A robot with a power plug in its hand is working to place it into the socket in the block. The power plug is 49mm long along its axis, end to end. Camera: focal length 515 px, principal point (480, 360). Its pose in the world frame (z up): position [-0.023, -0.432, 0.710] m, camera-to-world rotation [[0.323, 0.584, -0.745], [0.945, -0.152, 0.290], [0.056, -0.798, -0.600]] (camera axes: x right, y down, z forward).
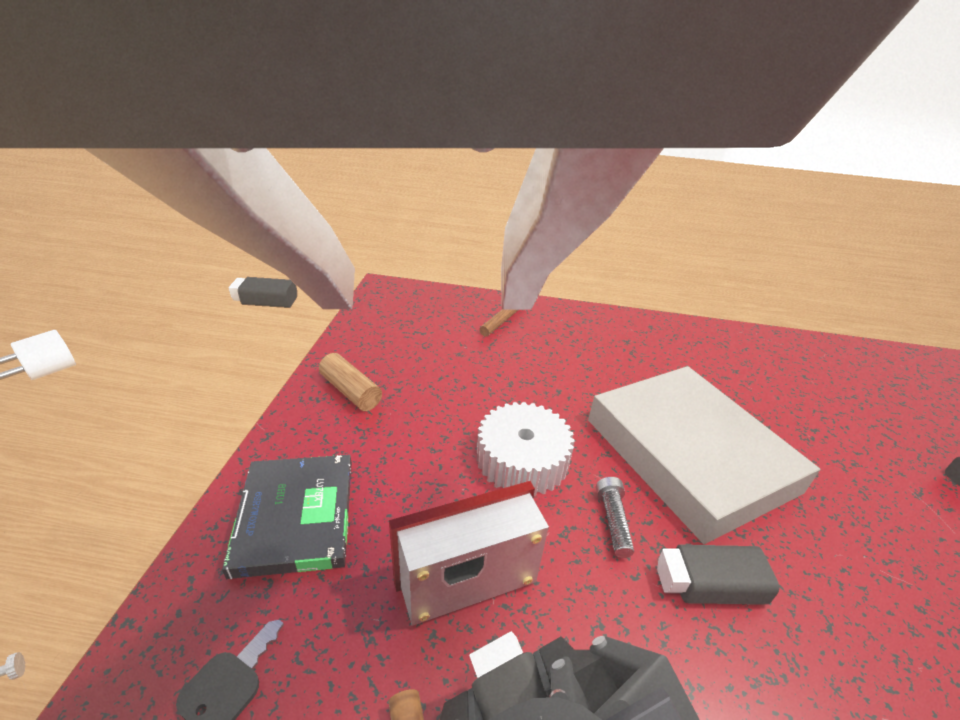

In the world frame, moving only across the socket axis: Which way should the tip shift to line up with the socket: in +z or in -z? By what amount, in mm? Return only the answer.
-z, 2.8 mm
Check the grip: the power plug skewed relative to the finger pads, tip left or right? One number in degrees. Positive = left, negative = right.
0
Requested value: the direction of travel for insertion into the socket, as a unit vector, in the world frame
[-1.00, -0.04, 0.00]
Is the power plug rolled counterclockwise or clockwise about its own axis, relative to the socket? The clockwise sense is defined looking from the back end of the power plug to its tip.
counterclockwise
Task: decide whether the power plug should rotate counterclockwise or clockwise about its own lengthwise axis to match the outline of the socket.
clockwise
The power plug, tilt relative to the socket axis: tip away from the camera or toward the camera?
toward
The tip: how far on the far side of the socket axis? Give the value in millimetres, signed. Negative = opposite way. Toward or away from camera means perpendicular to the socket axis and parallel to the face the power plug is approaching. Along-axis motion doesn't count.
-2.8
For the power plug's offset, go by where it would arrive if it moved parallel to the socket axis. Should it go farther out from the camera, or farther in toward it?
Farther out from the camera, 2.8 mm.
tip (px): (494, 647)
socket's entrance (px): (464, 571)
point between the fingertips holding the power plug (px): (514, 692)
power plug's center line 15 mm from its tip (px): (511, 689)
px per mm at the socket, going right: 2.4
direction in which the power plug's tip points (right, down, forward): [-0.38, -0.63, 0.68]
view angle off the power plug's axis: 74°
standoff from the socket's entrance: 34.1 mm
